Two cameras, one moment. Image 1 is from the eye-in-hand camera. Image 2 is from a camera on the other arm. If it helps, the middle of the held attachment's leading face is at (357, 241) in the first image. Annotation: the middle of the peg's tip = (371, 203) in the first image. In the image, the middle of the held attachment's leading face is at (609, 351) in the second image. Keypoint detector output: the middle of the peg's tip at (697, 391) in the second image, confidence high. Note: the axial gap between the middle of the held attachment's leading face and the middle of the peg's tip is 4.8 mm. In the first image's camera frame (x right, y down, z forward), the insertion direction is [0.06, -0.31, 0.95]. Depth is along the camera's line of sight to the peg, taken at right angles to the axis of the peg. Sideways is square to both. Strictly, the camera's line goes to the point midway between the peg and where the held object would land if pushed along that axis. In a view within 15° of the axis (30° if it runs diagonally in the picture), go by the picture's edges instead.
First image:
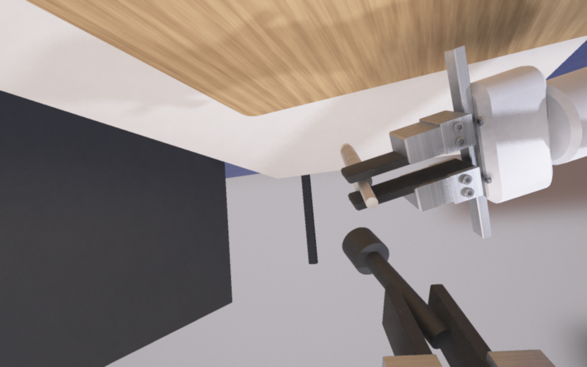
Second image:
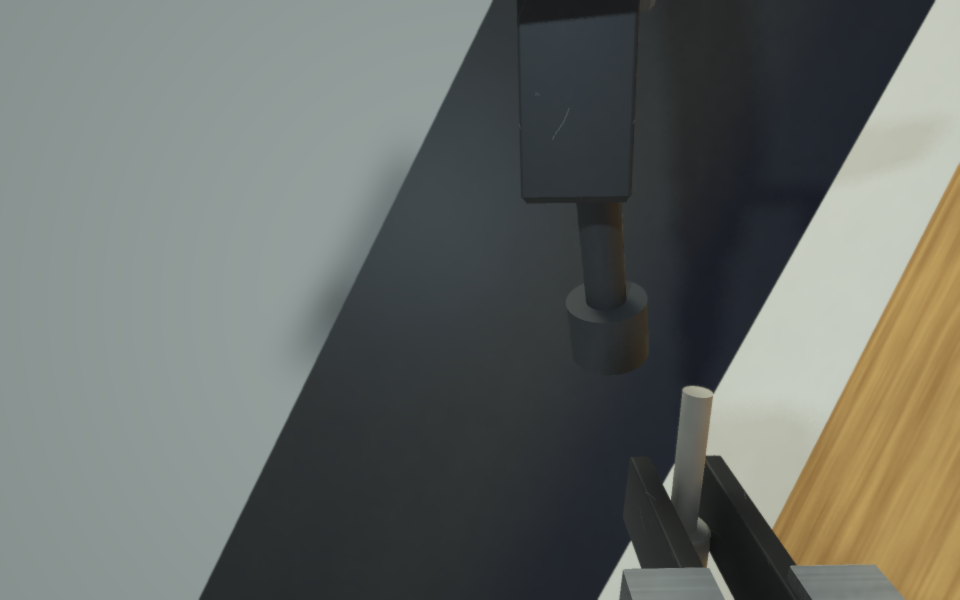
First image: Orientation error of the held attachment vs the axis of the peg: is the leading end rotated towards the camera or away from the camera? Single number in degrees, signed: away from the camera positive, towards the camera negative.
-13
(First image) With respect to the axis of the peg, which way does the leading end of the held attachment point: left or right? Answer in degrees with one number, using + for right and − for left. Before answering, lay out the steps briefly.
Leading end at (357, 241)
50 mm back along its center line: (423, 317)
If it were straight, that would be at (377, 311)
The difference has a component of 41.6 px right
At about 2.87 px/mm, that's 41.6 / 2.87 = 14.5 mm
Its tail end leans asin(14.5 / 50) = 17° that way, so its leading end points left
So: -17
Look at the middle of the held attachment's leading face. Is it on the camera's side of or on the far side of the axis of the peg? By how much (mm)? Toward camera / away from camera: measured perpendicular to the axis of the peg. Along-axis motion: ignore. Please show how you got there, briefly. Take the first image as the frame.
The first image: leading end at (357, 241), peg at (371, 203)
The second image: leading end at (609, 351), peg at (697, 391)
Let g be the gap along the axis, d the offset away from the first image's camera, and s the offset to the right in the first image
s ≈ -13.0 mm
In the first image it looks 14.6 mm out along the axis: 0.4 g + 0.91 d + 0.09 s = 14.6
In the second image it looks 6.0 mm out along the axis: 0.93 g - 0.18 d - 0.33 s = 6.0
Solving: g = 4.8 mm, d = 15.2 mm
So: far side, 15.2 mm
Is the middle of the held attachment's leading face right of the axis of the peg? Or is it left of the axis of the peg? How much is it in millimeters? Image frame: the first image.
left, 13.0 mm
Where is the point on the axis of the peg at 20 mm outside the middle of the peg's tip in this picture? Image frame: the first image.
(380, 220)
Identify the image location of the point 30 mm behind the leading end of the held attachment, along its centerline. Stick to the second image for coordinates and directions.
(601, 235)
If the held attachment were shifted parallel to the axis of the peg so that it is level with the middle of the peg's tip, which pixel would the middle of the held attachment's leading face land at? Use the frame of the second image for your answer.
(608, 370)
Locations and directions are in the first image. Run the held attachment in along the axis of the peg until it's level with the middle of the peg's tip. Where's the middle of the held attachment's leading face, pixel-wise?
(356, 237)
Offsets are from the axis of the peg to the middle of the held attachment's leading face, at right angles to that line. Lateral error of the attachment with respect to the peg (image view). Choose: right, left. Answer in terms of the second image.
Left
